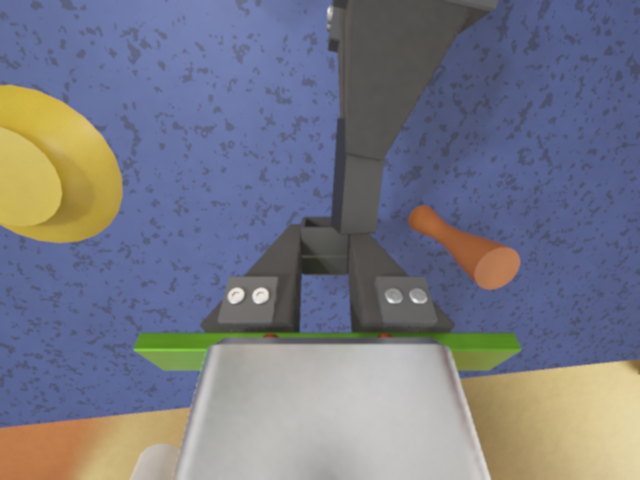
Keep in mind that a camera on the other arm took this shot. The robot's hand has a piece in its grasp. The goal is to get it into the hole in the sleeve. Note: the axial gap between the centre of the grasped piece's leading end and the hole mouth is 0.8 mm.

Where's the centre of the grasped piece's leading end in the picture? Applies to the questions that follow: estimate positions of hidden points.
[352, 229]
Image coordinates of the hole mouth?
[325, 222]
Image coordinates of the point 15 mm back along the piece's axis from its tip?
[355, 194]
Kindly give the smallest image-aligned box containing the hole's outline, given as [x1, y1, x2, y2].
[304, 217, 346, 227]
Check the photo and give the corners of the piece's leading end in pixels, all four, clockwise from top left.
[330, 226], [363, 224], [375, 232], [340, 235]
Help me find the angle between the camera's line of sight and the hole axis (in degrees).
72.1
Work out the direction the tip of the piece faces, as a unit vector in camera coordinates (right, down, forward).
[-0.04, 0.93, 0.37]
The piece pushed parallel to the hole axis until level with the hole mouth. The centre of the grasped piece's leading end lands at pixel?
[352, 231]
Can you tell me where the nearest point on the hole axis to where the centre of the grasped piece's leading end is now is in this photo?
[325, 220]
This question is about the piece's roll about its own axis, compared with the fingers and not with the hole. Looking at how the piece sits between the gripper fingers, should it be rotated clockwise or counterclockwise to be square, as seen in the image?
Clockwise
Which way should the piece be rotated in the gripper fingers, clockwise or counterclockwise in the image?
Clockwise
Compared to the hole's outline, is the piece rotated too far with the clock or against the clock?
against
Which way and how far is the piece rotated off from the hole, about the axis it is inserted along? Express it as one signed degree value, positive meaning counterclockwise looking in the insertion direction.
+18.2°
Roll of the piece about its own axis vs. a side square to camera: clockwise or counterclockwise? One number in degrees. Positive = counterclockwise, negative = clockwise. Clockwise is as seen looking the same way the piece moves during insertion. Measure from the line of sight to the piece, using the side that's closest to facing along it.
+26.3
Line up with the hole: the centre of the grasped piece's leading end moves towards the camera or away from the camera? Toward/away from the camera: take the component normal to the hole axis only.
Away
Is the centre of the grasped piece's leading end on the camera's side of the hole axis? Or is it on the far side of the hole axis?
Camera's side
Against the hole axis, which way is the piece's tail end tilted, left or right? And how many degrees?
2.5° right
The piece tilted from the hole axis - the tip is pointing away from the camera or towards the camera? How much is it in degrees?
0.0°
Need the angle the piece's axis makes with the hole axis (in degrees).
2.5
